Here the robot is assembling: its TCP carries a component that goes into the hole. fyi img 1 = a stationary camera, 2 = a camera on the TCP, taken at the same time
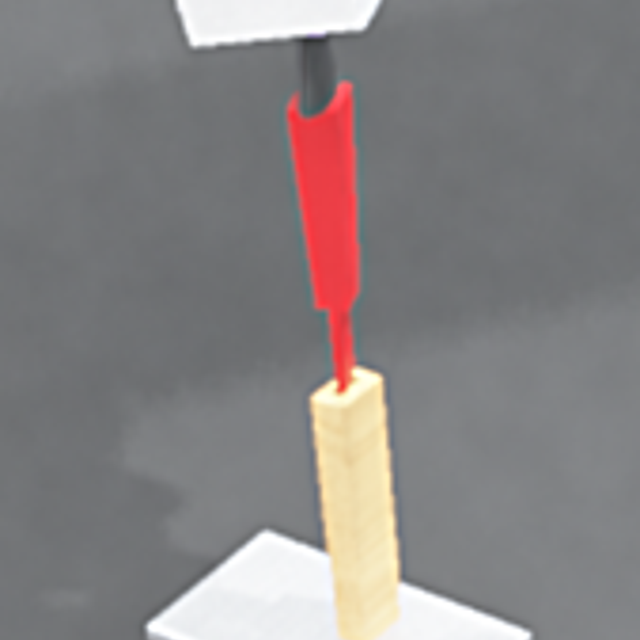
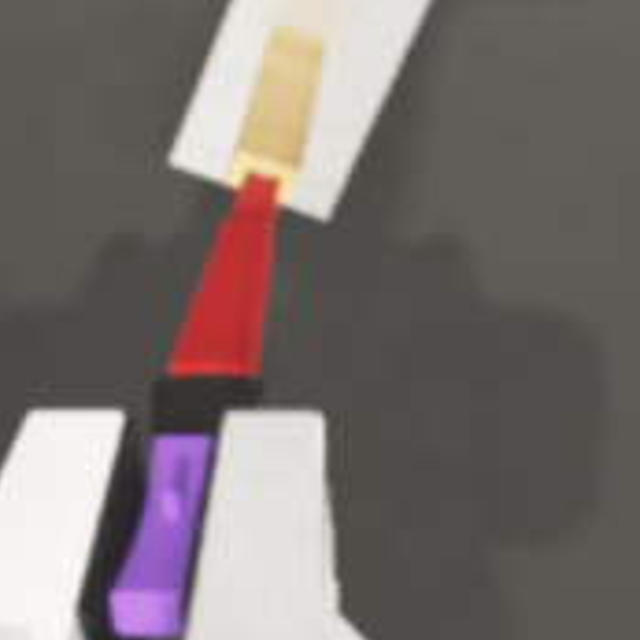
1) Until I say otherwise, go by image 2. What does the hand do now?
Roll the component 23.8° clockwise, as seen from its rear end. Then push it straight in.
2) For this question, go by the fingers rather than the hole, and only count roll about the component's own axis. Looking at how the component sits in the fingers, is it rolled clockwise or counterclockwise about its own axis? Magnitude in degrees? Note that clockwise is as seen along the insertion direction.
Hard to tell from this view: somewhere between 20.0° clockwise and 8.0° counterclockwise. I'd look again from closer, or from another side.
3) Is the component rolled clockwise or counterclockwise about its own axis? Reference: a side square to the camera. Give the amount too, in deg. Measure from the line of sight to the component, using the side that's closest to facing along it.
Unclear from this view: somewhere between 1.0° counterclockwise and 29.0° counterclockwise. A closer look or another angle would help.
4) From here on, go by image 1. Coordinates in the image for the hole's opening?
(346, 385)
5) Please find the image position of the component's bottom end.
(346, 384)
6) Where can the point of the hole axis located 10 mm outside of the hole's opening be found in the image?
(340, 322)
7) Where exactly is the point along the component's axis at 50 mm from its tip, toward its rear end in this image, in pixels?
(313, 43)
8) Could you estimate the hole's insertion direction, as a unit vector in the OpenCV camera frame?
[0.07, 0.73, 0.68]
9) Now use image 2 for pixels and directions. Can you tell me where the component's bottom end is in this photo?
(262, 179)
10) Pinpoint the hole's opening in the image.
(262, 179)
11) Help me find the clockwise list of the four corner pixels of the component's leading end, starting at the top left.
(243, 175), (280, 175), (281, 184), (243, 184)
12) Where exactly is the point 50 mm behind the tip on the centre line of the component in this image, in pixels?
(199, 434)
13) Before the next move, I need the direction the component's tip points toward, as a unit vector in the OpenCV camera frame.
[0.00, -0.47, 0.88]
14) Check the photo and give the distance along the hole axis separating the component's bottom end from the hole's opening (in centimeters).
0.0 cm
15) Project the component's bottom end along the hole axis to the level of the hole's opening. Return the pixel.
(262, 179)
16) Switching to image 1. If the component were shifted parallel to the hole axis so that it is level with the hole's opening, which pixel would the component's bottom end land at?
(346, 385)
